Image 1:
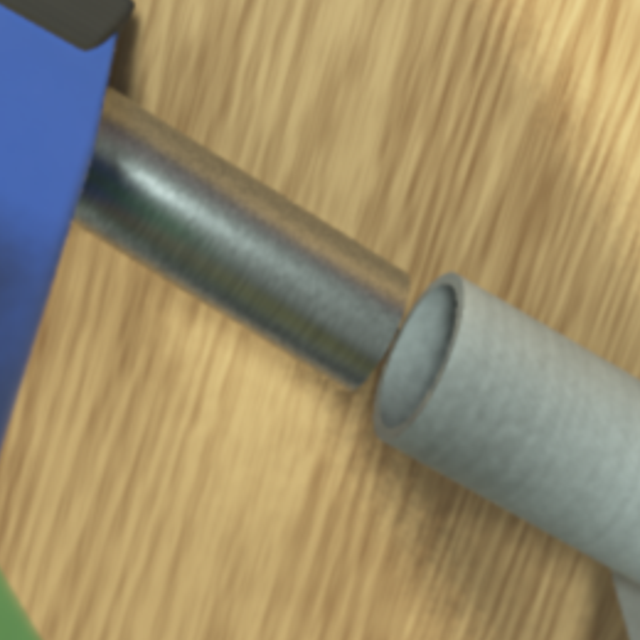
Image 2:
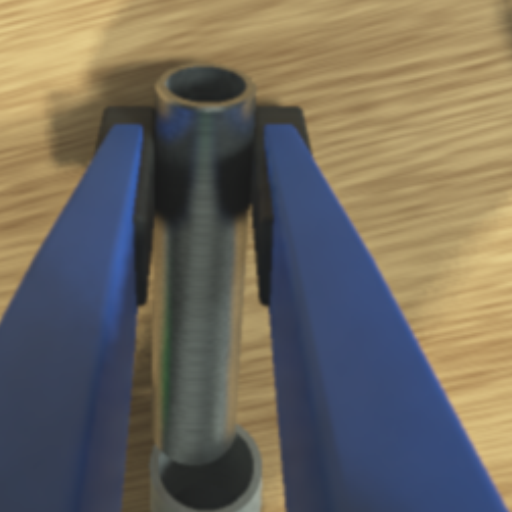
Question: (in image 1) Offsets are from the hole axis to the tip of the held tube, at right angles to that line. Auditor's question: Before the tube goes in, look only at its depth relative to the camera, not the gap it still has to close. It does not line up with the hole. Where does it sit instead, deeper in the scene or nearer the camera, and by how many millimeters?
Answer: Deeper in the scene, 5 mm

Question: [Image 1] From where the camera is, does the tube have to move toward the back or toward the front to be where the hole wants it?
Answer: front

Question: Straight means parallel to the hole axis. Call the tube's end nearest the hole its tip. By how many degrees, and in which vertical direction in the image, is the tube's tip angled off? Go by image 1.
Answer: 2.0° down

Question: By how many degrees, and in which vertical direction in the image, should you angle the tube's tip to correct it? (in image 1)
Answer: 2.0° up
